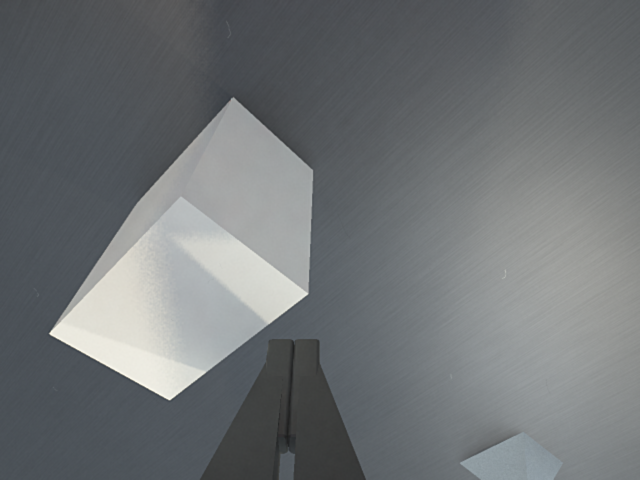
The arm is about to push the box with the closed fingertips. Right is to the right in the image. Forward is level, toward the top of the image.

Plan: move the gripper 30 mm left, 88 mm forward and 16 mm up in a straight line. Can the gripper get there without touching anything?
No
